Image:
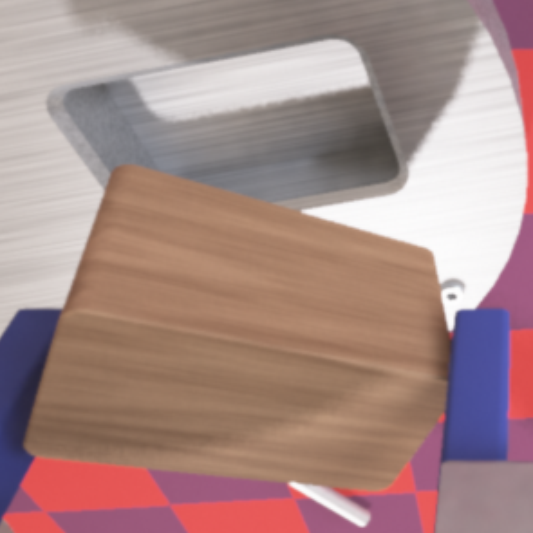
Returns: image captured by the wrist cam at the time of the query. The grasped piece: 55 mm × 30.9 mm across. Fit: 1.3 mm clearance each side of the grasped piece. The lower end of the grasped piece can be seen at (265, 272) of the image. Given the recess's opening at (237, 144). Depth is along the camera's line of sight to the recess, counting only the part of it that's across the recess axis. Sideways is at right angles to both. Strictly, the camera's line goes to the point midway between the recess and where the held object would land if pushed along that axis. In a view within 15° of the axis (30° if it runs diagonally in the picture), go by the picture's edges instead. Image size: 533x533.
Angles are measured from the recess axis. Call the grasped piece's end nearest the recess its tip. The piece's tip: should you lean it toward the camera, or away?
toward
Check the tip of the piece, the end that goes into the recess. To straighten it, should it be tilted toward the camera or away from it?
Toward the camera
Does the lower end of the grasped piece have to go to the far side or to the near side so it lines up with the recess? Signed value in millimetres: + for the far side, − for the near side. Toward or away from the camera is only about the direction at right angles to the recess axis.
-5
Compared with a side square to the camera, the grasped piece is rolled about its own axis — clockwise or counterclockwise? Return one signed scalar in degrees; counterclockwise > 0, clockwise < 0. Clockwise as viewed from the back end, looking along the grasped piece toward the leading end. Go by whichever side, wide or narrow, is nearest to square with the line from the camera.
-15
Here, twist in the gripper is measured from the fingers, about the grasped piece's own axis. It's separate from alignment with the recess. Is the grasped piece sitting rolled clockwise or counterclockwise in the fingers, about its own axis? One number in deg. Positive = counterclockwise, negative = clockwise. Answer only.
-31
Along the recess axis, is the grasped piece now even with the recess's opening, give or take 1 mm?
No
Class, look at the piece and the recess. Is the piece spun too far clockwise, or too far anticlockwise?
clockwise
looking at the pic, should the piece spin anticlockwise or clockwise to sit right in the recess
anticlockwise
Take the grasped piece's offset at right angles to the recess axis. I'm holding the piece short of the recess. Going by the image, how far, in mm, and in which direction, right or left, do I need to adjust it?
12 mm, left
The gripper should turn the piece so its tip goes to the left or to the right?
So the tip goes to the right.
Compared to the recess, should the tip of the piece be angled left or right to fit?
Right.
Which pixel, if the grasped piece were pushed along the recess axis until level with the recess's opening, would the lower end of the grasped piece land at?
(291, 183)
